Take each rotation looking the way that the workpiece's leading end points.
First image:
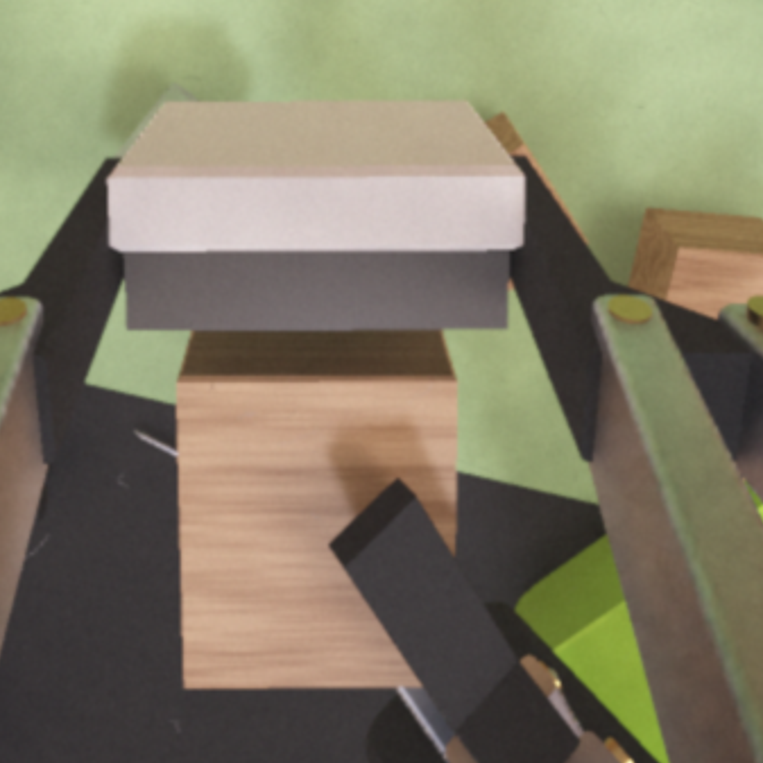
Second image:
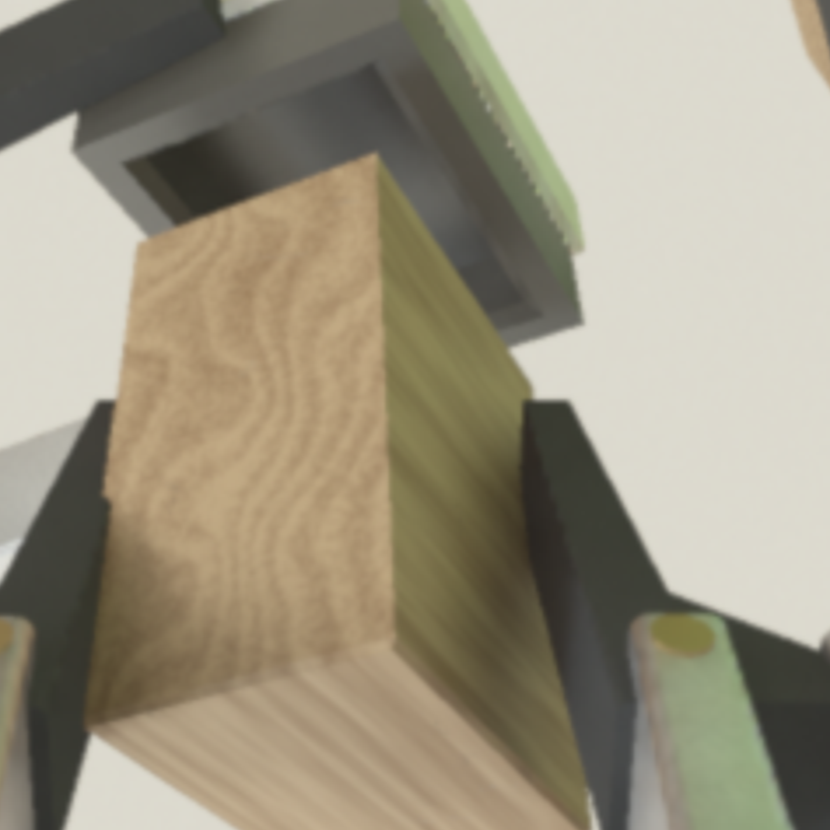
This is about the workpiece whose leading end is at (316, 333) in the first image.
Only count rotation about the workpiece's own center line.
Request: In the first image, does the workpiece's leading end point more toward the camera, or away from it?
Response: toward
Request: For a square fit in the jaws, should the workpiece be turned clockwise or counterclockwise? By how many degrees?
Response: 27 degrees clockwise
